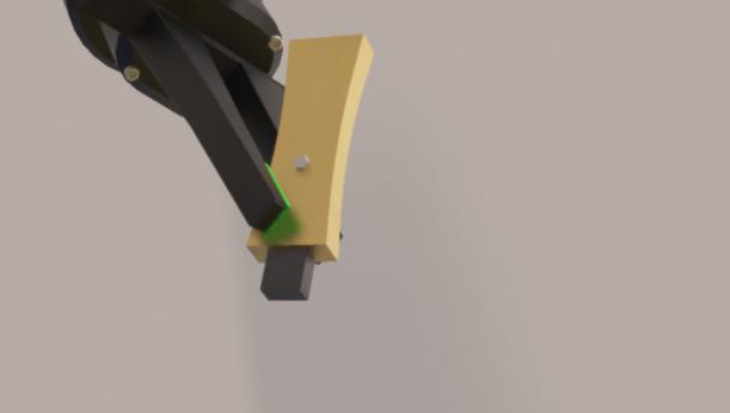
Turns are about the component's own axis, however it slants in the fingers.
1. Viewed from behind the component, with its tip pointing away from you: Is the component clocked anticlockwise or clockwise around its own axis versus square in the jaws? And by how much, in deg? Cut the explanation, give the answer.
Anticlockwise, 27 deg
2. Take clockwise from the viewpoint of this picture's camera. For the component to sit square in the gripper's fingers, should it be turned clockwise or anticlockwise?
Anticlockwise
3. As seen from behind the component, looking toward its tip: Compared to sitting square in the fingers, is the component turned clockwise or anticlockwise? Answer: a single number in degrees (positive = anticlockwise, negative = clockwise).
27
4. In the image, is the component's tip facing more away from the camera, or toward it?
Toward
